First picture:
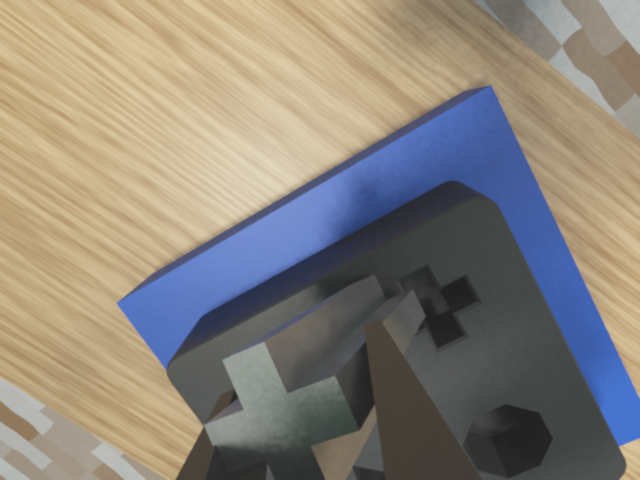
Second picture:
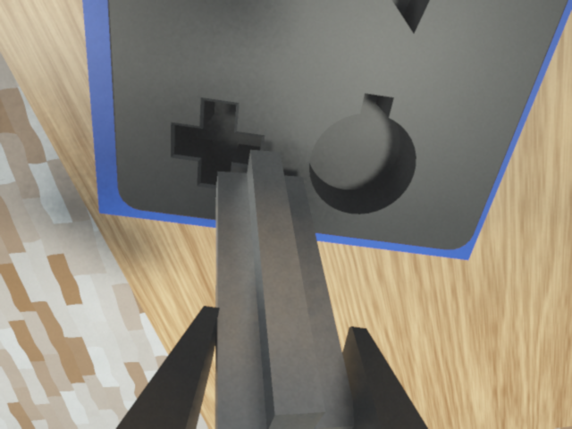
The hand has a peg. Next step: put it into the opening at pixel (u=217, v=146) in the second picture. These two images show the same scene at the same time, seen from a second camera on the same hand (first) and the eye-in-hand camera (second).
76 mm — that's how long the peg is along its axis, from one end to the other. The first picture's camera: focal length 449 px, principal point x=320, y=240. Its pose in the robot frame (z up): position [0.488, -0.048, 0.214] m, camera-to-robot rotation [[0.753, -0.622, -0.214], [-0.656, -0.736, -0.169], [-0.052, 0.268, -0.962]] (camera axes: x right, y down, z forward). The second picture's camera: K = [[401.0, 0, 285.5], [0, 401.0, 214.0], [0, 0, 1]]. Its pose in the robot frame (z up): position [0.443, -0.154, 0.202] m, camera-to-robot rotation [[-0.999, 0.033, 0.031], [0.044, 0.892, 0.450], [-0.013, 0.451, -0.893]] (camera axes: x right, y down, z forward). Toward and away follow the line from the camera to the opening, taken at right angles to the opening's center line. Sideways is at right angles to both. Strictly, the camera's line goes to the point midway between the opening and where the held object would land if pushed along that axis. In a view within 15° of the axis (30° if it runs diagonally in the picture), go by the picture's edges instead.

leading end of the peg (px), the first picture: x=380, y=318
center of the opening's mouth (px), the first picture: x=432, y=309
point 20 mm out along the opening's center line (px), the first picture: x=445, y=338
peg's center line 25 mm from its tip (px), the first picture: x=359, y=340
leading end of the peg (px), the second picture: x=259, y=184
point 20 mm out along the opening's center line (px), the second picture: x=205, y=167
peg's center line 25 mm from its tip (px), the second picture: x=265, y=242
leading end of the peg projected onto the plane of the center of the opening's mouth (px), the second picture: x=260, y=177
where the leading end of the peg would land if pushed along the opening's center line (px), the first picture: x=378, y=309
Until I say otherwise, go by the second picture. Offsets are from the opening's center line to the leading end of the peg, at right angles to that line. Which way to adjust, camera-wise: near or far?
Near.
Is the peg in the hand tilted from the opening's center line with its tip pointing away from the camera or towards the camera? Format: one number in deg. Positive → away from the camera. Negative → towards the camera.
-15
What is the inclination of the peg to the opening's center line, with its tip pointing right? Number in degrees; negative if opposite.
-14
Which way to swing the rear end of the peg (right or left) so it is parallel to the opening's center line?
left
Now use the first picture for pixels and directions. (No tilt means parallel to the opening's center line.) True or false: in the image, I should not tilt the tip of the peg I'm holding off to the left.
False
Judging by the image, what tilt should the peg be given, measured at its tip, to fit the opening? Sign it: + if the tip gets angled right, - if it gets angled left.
-13°
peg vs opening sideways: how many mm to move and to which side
17 mm, right
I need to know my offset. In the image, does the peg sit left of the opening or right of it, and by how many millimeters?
Left of it, 17 mm
